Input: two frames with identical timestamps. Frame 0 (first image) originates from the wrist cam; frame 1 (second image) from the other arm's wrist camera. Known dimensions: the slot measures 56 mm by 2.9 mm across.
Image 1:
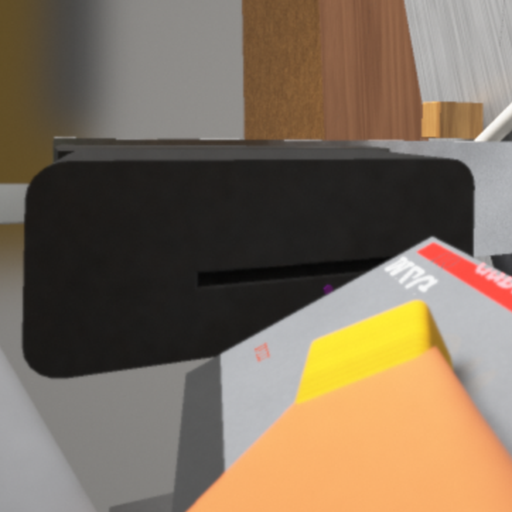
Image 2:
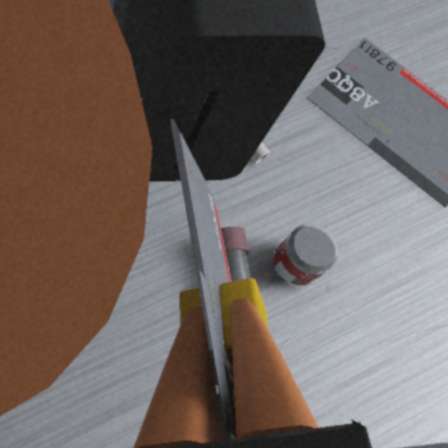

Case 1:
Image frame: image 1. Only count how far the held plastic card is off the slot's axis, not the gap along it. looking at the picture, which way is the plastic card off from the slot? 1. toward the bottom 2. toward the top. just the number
1

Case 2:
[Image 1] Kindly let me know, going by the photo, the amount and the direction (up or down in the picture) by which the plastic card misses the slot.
Down, 3 mm

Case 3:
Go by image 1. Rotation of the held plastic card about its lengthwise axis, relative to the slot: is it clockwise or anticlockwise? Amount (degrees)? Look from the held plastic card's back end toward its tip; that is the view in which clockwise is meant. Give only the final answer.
Anticlockwise, 26.0°

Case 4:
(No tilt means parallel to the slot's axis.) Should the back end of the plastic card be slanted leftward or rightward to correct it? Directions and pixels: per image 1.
It should be slanted rightward.

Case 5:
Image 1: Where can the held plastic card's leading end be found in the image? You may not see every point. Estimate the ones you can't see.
(317, 302)

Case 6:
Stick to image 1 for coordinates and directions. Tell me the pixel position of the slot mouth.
(328, 268)

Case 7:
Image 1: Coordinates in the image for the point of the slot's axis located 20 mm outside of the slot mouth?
(361, 292)

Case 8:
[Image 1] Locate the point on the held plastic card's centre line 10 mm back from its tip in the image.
(327, 318)

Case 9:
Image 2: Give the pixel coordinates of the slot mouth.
(194, 134)

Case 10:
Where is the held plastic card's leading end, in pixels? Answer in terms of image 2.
(194, 163)

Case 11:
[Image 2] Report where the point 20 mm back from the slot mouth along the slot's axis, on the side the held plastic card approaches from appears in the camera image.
(202, 191)

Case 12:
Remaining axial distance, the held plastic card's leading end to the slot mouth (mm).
13 mm

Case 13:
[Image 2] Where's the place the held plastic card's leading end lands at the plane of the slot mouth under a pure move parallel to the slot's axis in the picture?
(189, 125)

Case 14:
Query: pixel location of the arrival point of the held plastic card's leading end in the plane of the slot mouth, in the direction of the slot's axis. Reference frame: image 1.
(299, 285)

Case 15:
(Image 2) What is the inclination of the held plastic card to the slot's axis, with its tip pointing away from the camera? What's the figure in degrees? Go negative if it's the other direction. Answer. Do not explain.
7.1

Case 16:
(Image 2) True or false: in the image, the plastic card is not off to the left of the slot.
False
